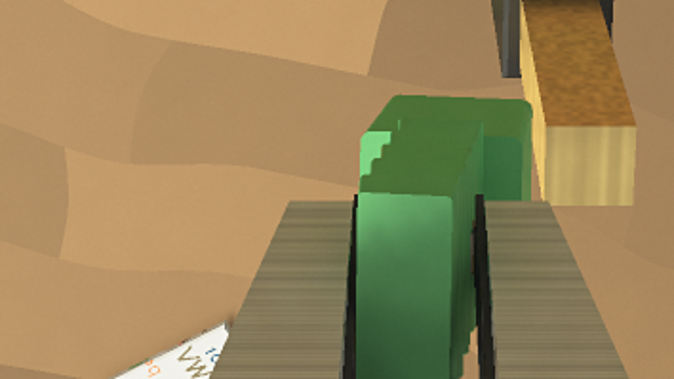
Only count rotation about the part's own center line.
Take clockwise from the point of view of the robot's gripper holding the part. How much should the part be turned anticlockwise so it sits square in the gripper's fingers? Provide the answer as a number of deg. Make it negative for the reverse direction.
1

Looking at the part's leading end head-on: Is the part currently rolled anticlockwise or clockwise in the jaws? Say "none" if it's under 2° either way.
none
